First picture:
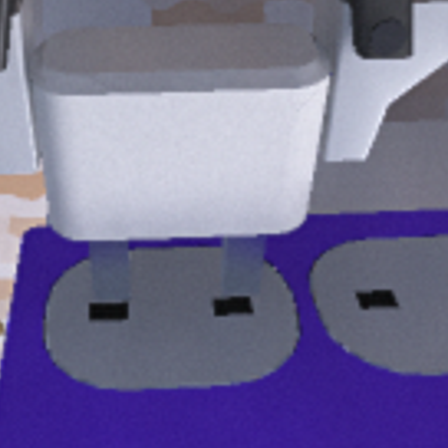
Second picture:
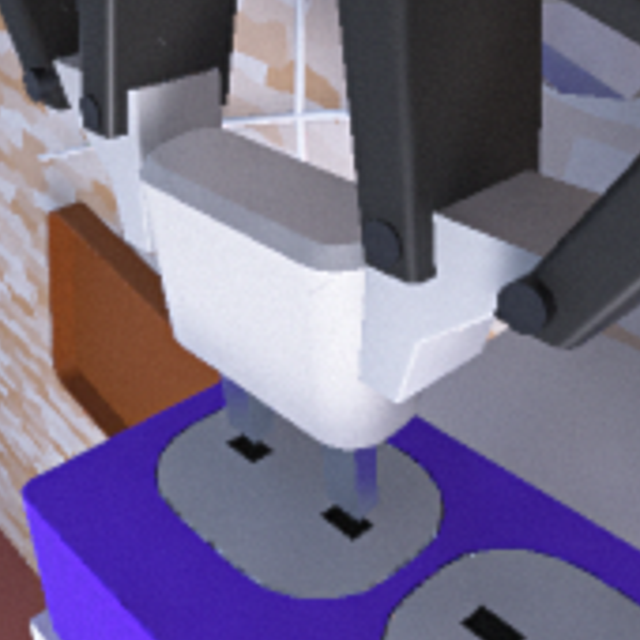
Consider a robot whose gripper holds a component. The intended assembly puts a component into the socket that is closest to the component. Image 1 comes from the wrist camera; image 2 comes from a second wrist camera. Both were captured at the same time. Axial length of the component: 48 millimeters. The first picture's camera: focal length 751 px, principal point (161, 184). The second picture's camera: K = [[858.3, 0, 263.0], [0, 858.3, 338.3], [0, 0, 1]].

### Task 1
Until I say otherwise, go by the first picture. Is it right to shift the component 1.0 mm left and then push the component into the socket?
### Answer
Not yet. Tilt the component's rear end 7 degrees away from the camera, pivoting on its tip. Then make that move, and guide it straight in.
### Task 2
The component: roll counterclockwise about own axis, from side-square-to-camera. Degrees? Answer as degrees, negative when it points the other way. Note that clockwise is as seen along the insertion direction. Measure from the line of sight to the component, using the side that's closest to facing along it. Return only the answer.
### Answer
+5
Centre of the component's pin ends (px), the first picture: (176, 290)
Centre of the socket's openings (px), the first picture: (170, 308)
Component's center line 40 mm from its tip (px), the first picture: (179, 99)
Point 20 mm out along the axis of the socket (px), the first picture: (169, 217)
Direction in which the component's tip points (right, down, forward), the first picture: [0.00, 0.76, 0.65]
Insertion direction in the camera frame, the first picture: [0.02, 0.83, 0.55]
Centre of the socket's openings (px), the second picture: (295, 481)
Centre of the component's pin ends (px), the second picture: (299, 464)
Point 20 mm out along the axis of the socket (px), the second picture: (296, 377)
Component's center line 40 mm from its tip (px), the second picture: (272, 239)
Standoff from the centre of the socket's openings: 4.4 mm
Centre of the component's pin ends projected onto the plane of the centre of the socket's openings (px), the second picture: (299, 485)
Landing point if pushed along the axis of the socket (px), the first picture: (176, 309)
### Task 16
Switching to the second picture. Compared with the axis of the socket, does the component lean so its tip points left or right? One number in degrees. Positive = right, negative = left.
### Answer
+5
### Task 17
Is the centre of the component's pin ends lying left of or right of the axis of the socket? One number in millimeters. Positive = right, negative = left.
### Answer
+0.5
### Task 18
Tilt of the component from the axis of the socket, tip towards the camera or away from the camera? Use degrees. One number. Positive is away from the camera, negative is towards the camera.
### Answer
+5
